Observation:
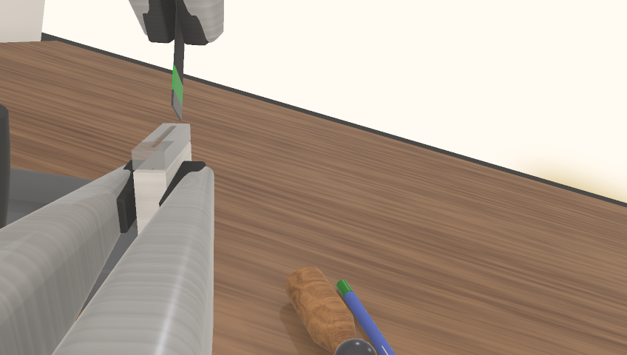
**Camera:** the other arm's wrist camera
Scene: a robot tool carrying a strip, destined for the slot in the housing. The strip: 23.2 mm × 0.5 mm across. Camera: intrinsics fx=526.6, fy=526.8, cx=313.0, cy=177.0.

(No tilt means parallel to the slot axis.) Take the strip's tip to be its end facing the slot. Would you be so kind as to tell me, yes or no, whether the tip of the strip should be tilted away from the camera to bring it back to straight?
Yes
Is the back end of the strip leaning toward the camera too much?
No
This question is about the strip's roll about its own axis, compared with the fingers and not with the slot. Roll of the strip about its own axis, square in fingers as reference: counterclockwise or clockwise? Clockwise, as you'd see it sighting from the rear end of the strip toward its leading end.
counterclockwise
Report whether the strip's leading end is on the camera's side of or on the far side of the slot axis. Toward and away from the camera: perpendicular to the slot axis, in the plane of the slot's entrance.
camera's side
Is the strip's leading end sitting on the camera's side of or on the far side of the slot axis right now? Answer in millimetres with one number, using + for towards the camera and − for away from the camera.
2.1
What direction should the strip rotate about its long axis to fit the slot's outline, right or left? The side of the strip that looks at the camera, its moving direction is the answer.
left
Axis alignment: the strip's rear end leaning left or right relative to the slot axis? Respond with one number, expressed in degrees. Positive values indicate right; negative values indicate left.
5
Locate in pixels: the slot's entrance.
(163, 135)
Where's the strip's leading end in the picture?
(176, 113)
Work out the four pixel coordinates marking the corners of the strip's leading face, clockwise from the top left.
(171, 106), (173, 106), (181, 120), (179, 120)
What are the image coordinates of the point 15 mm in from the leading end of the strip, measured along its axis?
(179, 58)
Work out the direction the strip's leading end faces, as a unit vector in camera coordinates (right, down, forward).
[-0.03, 1.00, -0.06]
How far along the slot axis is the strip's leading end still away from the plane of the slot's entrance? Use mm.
6.4 mm
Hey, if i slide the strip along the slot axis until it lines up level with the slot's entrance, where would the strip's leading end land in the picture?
(178, 137)
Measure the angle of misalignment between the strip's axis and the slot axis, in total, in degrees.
22
